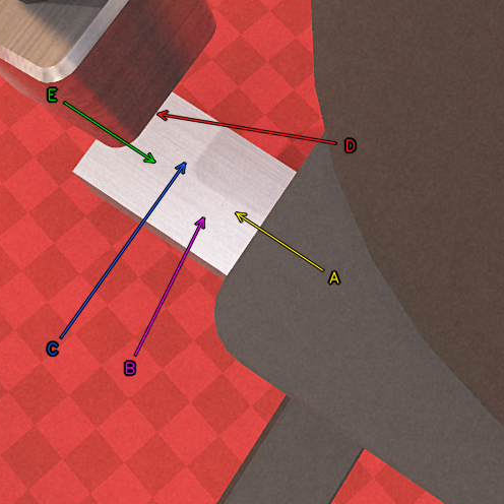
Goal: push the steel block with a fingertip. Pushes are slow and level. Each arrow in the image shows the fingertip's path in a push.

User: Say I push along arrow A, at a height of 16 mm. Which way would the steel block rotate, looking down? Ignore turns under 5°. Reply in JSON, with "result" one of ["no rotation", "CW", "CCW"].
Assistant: {"result": "no rotation"}

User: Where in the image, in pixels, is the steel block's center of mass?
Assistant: (191, 185)

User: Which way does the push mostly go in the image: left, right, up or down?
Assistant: left

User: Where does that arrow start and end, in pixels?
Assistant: From (323, 270) to (236, 213)
